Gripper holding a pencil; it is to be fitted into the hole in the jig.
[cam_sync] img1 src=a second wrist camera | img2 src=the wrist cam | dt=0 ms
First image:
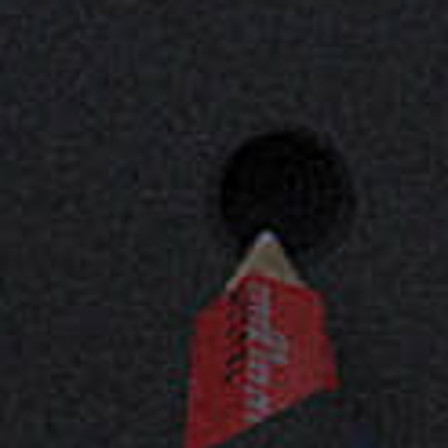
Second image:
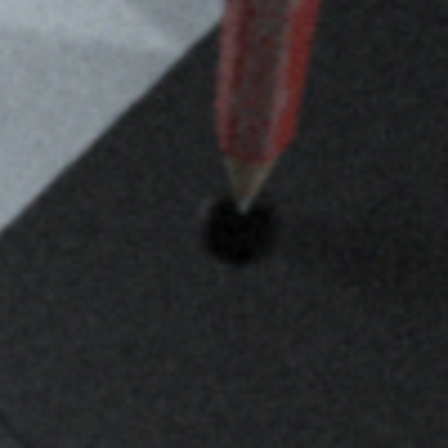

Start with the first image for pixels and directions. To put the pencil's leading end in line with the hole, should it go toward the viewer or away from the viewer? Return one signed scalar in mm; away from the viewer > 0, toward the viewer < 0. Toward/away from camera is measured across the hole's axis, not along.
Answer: -1

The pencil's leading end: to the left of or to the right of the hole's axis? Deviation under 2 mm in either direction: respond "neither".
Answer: neither

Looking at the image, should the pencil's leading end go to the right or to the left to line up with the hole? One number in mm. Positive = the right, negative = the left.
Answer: 1

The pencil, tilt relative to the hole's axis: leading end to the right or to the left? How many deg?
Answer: 1.4° right
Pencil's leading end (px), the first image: x=267, y=238
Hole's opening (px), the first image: x=280, y=197
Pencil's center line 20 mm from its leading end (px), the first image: x=266, y=328
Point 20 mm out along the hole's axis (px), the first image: x=287, y=271
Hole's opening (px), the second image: x=238, y=225
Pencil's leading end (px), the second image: x=242, y=207
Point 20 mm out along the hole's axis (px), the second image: x=245, y=155
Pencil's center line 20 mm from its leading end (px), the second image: x=252, y=136
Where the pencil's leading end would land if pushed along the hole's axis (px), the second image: x=239, y=235
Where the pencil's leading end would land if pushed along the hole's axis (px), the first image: x=265, y=208
